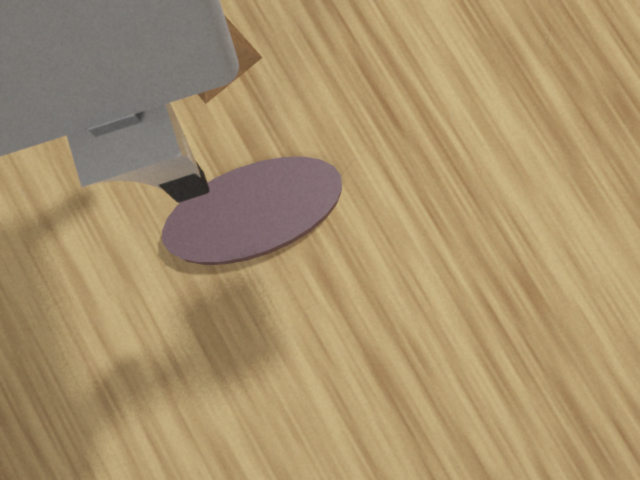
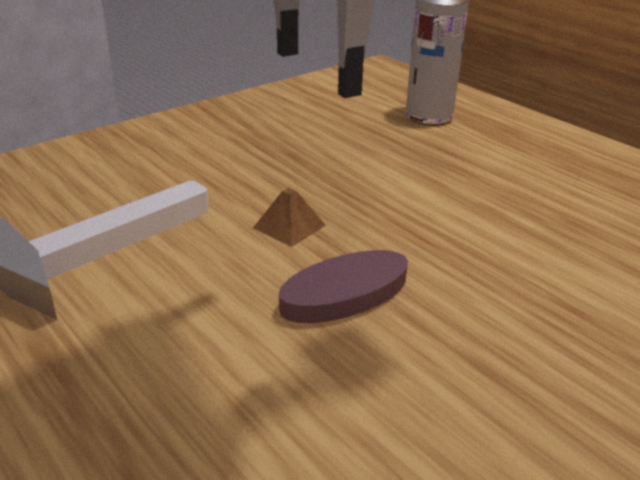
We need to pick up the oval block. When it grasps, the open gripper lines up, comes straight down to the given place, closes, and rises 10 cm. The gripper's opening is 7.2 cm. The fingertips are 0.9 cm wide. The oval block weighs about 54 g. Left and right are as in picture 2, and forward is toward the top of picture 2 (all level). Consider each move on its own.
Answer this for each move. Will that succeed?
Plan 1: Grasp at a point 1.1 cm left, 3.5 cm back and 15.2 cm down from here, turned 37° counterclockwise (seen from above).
No
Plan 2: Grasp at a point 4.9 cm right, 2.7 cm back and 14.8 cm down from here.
No
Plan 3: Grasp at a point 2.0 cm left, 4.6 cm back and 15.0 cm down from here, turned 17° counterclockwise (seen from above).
No
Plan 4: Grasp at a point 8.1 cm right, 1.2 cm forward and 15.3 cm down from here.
No
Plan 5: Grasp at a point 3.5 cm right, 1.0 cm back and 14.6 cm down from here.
Yes
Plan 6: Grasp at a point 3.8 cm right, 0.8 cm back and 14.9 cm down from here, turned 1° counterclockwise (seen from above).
Yes
